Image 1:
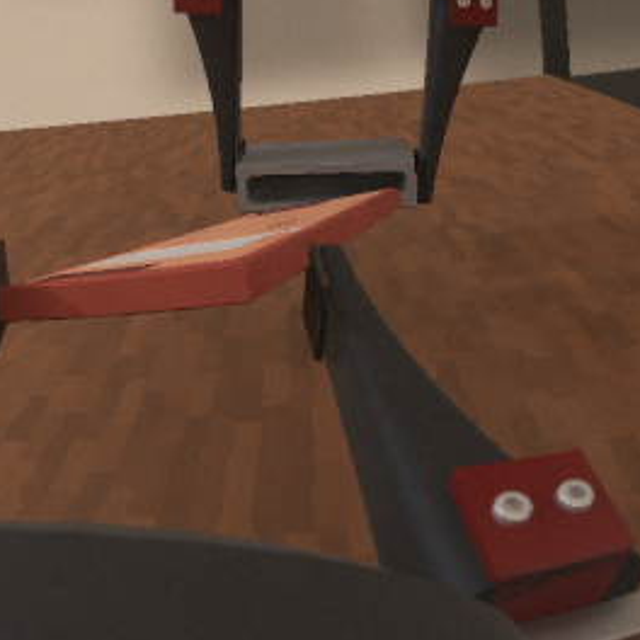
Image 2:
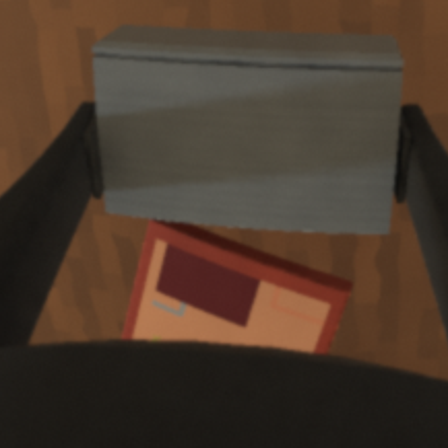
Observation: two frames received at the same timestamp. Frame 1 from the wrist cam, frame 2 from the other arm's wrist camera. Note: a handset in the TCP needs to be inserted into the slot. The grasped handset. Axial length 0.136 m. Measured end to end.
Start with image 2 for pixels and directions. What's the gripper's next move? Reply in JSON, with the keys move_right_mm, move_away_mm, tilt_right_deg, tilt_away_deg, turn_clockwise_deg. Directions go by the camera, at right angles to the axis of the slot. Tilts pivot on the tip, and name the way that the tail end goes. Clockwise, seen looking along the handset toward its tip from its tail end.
{"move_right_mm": -0.3, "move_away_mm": -4.2, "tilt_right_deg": 15, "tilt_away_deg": 9, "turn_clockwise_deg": 11}
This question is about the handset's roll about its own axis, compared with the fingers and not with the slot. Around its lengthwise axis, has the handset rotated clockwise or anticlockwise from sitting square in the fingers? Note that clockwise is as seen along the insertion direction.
Anticlockwise
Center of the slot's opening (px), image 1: [325, 187]
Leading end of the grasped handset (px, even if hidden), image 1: [323, 211]
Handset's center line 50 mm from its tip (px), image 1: [274, 231]
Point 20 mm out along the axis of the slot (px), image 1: [323, 202]
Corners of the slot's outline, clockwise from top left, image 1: [245, 175], [405, 169], [406, 198], [247, 203]
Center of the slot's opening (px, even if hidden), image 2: [248, 209]
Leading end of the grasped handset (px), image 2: [249, 251]
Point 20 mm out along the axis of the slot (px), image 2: [248, 274]
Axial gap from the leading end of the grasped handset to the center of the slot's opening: 16 mm
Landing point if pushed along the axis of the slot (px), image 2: [249, 201]
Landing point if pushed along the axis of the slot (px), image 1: [325, 198]
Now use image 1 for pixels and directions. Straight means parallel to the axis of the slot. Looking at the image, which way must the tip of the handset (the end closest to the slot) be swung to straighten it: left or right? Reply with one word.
left
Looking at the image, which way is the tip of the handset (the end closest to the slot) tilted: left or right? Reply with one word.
right
